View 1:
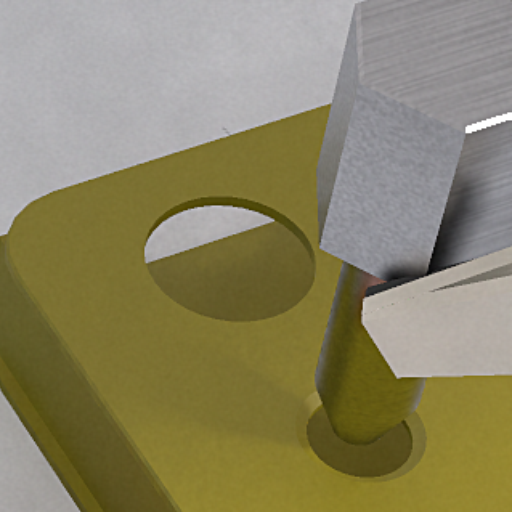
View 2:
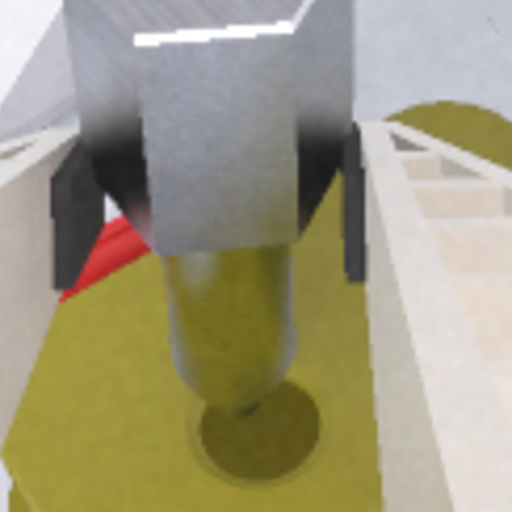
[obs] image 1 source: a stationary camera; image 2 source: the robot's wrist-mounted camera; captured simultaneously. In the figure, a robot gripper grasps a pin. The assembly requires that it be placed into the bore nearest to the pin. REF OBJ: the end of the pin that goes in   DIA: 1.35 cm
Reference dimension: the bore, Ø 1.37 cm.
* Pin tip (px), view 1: (356, 425)
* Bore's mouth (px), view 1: (360, 431)
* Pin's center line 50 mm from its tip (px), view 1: (433, 144)
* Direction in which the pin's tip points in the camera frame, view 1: [-0.04, 0.66, 0.75]
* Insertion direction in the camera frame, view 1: [-0.04, 0.65, 0.75]
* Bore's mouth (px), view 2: (259, 419)
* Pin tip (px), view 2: (236, 392)
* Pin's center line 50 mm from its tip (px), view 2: (214, 68)
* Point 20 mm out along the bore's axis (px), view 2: (252, 306)
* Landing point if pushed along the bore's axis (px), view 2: (238, 412)
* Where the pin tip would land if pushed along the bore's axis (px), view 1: (351, 444)

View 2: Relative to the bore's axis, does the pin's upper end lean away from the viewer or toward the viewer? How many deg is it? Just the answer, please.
Toward, 0.2°

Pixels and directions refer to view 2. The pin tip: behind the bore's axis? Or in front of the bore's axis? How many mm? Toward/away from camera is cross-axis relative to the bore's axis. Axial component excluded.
Behind, 1.2 mm

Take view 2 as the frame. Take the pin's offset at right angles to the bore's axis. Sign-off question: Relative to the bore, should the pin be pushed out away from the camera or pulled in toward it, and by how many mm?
In toward the camera, 1.2 mm

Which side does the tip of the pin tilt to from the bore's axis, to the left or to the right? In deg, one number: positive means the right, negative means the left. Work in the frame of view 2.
-0.3

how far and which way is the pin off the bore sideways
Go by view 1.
0.7 mm left

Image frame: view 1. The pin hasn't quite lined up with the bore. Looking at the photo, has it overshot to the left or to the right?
It has overshot to the left.
